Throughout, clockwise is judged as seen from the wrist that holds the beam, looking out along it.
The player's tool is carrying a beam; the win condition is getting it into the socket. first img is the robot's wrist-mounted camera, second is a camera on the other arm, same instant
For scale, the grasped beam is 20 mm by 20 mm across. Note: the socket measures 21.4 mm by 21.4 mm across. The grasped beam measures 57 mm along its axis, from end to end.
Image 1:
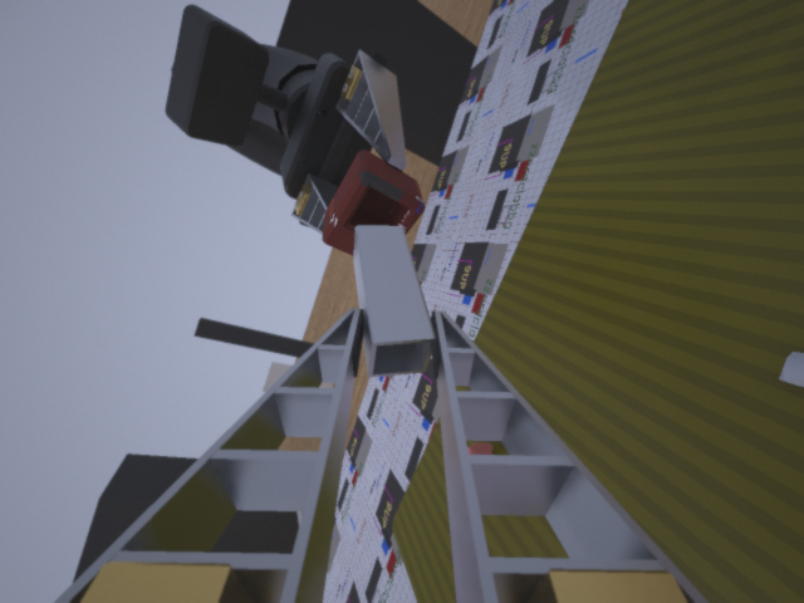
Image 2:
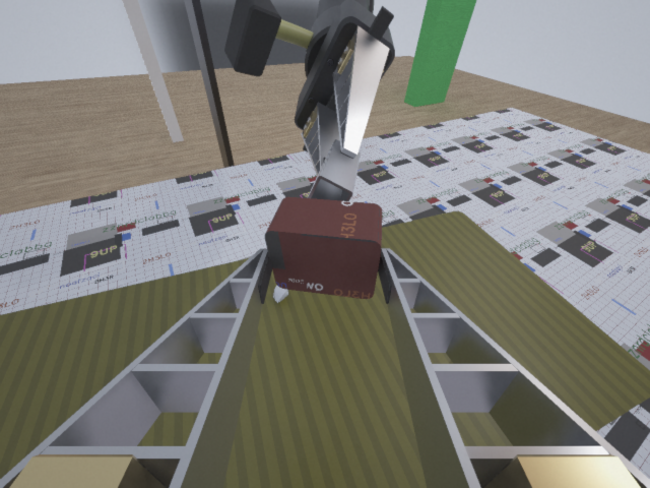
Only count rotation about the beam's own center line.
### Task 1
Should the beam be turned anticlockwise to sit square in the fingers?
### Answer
yes
